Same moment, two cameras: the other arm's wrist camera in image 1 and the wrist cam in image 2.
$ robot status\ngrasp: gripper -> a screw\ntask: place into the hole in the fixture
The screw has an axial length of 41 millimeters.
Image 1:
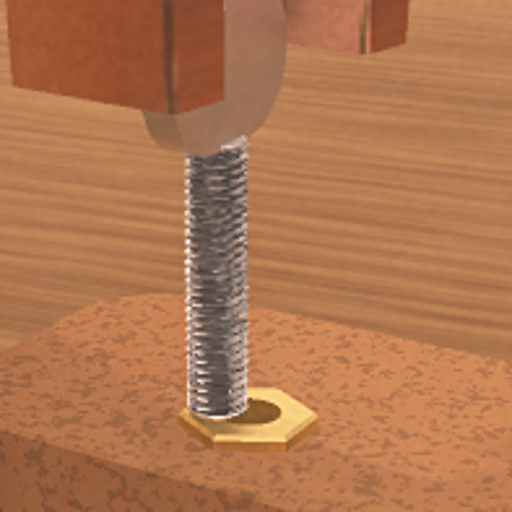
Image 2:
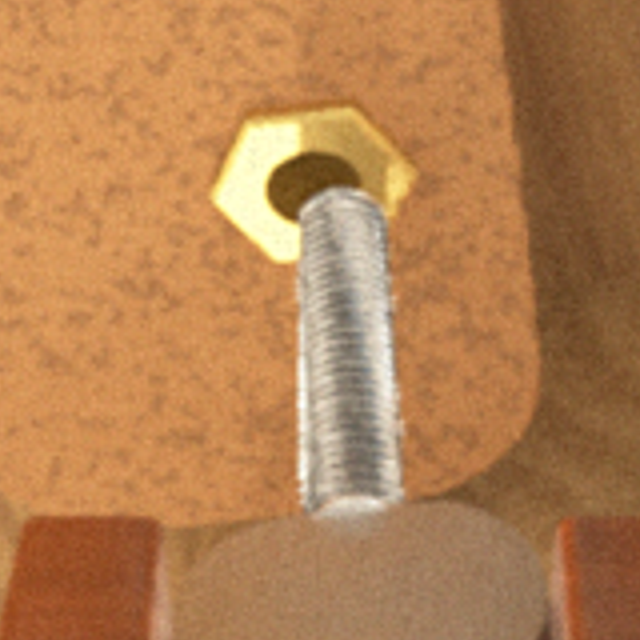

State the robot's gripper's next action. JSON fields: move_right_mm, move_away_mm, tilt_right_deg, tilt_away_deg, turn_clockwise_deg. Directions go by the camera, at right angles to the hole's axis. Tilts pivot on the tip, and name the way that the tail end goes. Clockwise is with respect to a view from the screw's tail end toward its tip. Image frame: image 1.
{"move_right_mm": 3.0, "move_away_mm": 0.1, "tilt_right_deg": 2, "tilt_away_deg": 0, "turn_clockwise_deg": 0}
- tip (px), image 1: (217, 408)
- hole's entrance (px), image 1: (248, 411)
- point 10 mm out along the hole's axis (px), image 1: (251, 316)
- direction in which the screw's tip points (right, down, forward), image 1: [0.05, 0.89, 0.45]
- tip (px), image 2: (342, 220)
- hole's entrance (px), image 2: (313, 190)
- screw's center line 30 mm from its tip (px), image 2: (357, 574)
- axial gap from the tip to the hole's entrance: 0 mm
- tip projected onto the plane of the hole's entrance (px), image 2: (342, 218)
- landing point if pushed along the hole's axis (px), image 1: (217, 411)

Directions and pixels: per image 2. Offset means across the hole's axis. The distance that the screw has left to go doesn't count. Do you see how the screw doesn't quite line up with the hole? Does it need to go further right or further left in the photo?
It needs to go further left.
